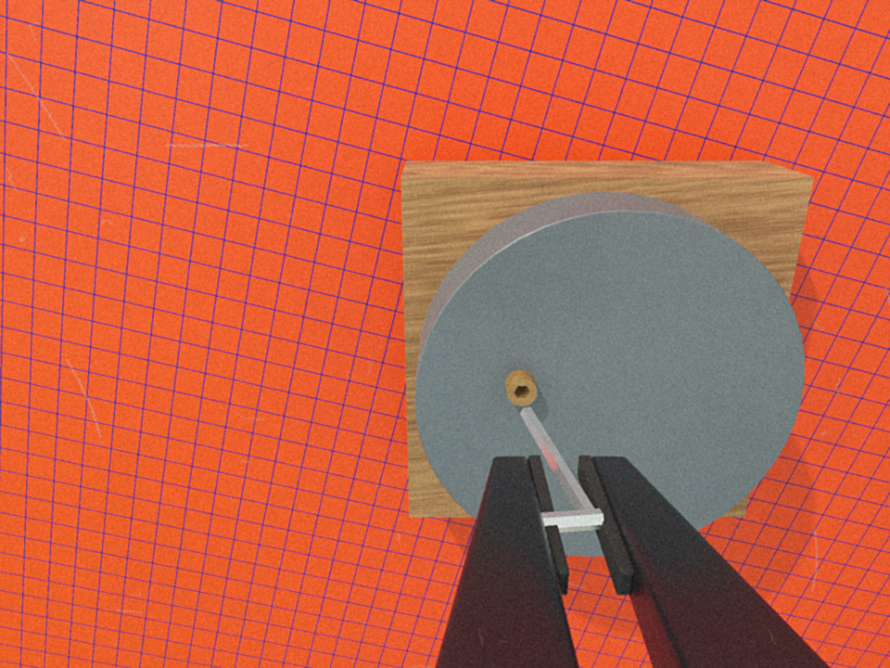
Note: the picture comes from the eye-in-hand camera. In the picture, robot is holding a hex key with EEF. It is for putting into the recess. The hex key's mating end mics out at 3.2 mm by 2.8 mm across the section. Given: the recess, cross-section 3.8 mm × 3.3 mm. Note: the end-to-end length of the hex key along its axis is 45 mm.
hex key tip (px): (526, 413)
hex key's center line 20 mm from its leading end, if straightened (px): (538, 463)
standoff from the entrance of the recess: 10.1 mm
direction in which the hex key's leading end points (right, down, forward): [-0.13, -0.29, 0.95]

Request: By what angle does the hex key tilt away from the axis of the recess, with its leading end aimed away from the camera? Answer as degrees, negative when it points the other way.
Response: 4
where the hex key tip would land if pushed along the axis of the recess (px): (521, 392)
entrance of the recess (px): (522, 392)
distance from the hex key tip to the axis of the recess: 0.2 mm
